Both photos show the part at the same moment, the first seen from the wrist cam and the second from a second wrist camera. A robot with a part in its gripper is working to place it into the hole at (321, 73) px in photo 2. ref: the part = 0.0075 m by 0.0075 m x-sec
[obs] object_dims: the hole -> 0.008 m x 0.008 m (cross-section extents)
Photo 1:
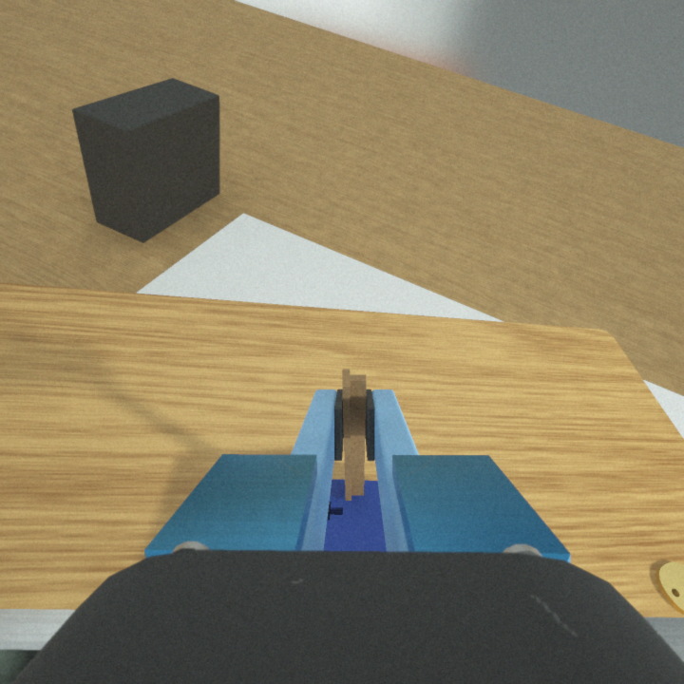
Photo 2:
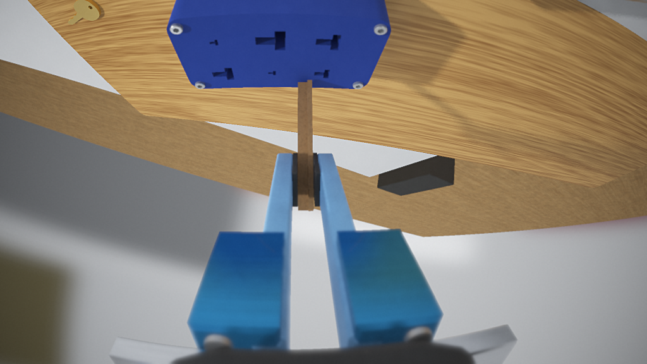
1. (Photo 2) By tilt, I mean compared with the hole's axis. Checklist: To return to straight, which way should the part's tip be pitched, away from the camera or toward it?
The tip should be pitched 3° away from the camera.
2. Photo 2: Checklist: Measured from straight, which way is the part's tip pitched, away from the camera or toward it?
The tip is pitched 3° toward the camera.
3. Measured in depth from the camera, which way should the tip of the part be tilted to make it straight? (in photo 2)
Away from the camera
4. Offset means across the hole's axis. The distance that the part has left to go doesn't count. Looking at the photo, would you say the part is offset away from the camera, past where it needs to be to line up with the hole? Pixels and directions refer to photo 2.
Yes
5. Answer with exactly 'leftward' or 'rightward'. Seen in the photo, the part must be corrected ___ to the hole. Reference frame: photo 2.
rightward
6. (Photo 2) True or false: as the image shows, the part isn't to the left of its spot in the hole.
False
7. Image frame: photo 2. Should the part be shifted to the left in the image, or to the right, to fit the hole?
It should be shifted to the right.
